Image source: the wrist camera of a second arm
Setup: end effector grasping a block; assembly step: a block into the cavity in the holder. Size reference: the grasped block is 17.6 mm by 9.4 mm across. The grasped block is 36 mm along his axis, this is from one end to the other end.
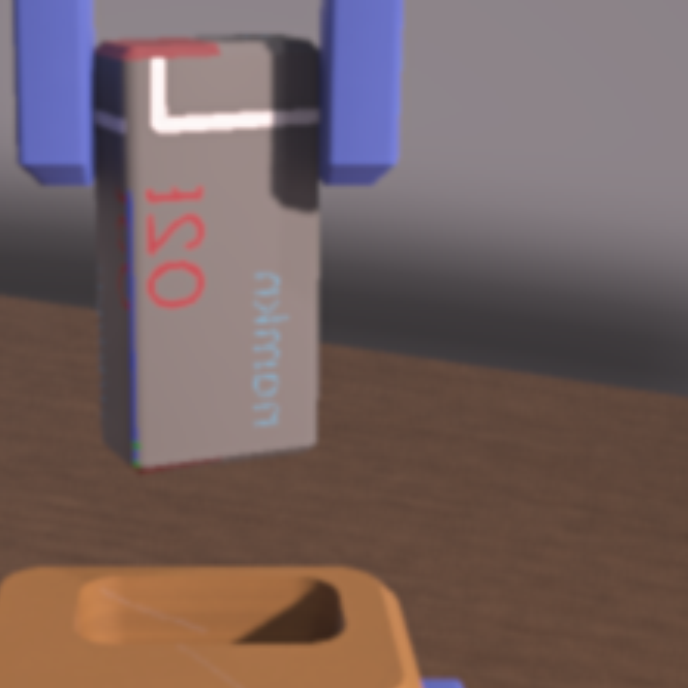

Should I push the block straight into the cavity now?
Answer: Not yet. Twist the block 21° clockwise, as seen from its rear end. Shift the block 7.5 mm to the near side. Then guide it straight in.
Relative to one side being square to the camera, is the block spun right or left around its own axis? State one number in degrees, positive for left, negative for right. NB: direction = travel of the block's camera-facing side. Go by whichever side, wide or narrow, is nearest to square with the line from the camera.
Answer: -21
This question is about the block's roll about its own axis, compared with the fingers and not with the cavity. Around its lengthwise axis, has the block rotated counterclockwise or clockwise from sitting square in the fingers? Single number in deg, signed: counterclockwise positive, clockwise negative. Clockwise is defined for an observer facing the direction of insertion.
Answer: 21
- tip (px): [208, 450]
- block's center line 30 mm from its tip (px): [206, 108]
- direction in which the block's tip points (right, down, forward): [0.01, 0.95, 0.30]
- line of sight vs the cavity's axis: 67°
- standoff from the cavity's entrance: 12.0 mm
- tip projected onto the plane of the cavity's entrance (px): [208, 575]
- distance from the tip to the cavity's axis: 7.5 mm
